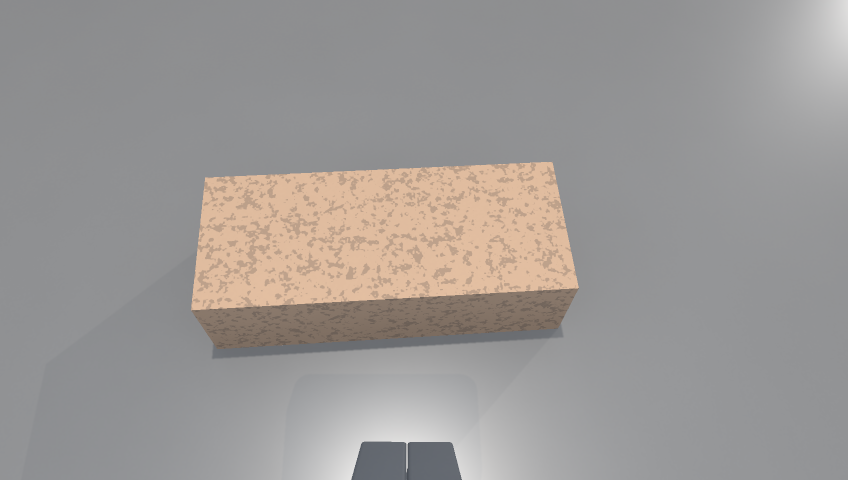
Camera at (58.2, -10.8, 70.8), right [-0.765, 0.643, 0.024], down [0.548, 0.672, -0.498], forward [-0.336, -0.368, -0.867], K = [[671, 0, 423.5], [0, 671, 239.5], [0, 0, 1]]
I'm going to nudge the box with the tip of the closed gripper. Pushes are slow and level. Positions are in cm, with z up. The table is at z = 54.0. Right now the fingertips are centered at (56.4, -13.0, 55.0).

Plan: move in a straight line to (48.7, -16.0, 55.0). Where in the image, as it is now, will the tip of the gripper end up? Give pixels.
(548, 209)

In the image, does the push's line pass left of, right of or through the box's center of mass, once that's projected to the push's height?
Right of it

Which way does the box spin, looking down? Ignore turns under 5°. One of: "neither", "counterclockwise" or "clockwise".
counterclockwise

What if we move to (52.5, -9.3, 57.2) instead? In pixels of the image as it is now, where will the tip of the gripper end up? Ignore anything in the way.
(681, 476)
